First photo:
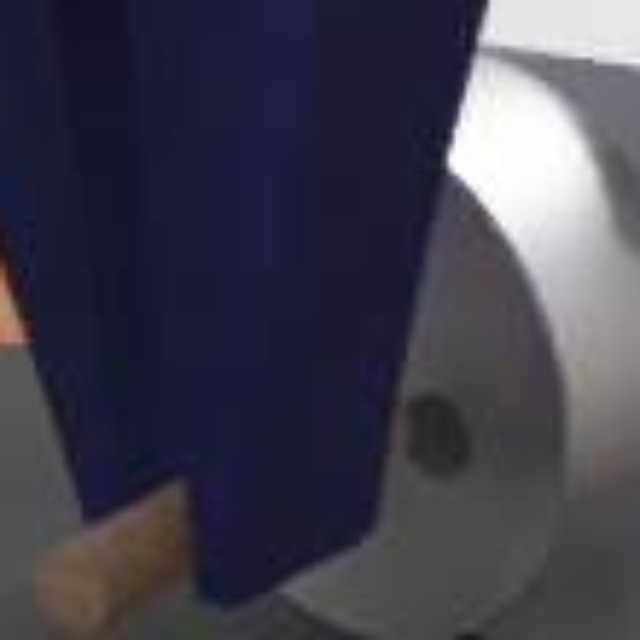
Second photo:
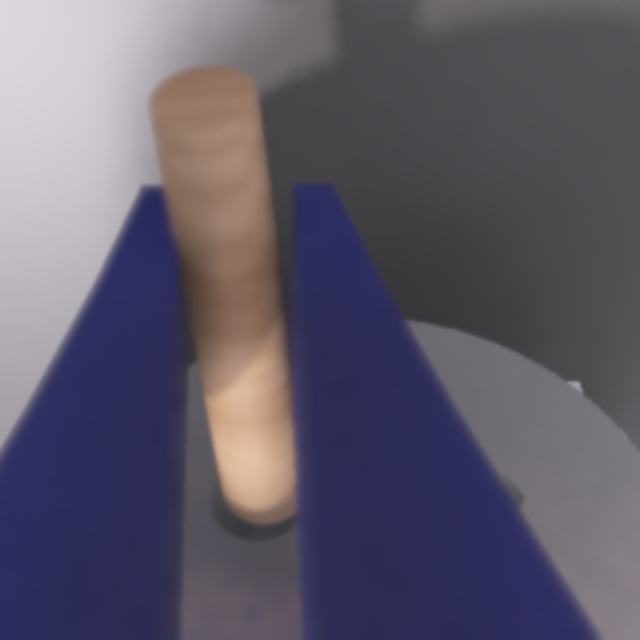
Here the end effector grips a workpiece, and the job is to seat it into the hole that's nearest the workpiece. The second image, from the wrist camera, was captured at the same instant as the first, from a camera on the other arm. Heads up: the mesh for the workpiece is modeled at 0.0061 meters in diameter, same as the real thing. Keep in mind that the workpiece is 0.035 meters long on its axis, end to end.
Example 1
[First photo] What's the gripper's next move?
Swing the workpiece's rear end 3 degrees toward the top of the picture and 5 degrees to the far side, pivoting on its leading end. Shift the workpiece 3.0 mm toward the bottom of the picture and 1.0 mm to the far side. Then push it straight in.
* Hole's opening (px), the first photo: (434, 437)
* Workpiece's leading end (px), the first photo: (376, 419)
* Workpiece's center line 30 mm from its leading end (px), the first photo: (115, 567)
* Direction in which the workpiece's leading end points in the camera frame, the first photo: [0.52, -0.35, 0.78]
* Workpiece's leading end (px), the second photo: (266, 487)
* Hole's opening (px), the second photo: (256, 499)
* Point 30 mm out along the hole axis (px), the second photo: (257, 196)
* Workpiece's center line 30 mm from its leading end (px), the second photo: (212, 161)
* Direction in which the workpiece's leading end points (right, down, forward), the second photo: [0.12, 0.79, 0.60]
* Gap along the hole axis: 5.6 mm
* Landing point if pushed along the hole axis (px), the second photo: (265, 535)
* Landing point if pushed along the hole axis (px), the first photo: (425, 396)
